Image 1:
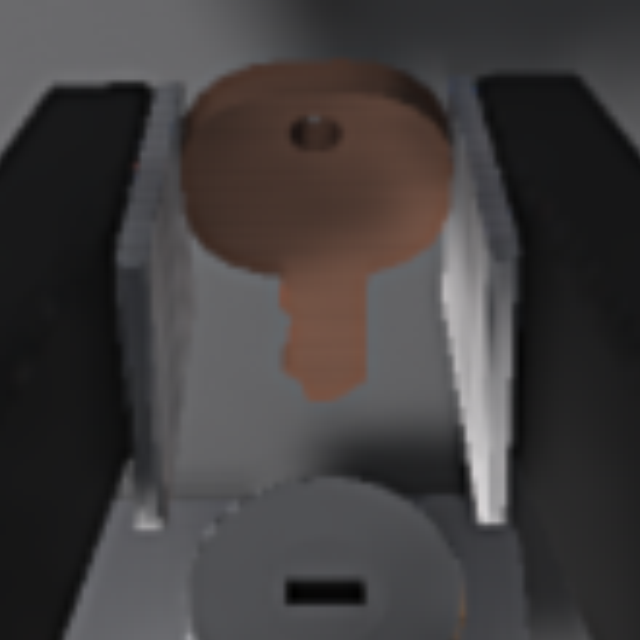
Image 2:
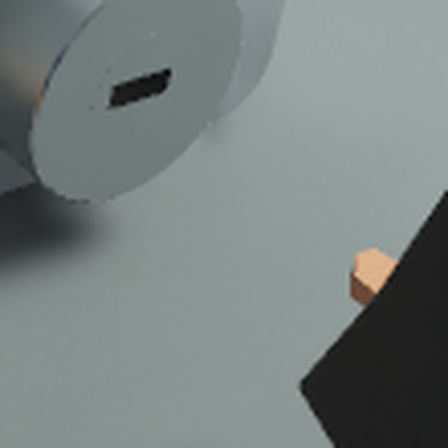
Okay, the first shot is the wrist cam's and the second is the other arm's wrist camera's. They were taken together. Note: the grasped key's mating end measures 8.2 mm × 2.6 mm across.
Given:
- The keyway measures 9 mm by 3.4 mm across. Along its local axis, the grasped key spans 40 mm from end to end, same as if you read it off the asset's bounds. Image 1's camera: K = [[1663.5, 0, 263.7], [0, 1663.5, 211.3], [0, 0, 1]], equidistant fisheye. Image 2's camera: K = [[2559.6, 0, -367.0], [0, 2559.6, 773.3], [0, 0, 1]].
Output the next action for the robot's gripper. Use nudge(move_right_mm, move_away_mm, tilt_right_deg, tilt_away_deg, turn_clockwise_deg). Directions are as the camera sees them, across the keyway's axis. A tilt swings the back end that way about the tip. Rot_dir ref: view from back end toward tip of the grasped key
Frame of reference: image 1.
nudge(0.0, 0.4, 0, 0, 0)
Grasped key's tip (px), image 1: (320, 389)
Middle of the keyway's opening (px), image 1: (325, 592)
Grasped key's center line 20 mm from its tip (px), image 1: (318, 248)
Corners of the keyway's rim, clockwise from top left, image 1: (284, 580), (364, 578), (365, 604), (284, 606)
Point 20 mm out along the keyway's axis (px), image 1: (323, 499)
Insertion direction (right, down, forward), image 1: [0.04, 0.66, 0.75]
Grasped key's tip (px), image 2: (362, 261)
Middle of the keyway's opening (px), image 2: (139, 88)
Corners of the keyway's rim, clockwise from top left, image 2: (112, 85), (171, 66), (166, 91), (107, 110)
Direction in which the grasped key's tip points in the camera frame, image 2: [-0.51, -0.64, 0.57]
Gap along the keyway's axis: 39.8 mm
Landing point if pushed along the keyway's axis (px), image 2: (140, 86)
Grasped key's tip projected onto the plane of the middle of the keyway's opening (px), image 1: (324, 595)
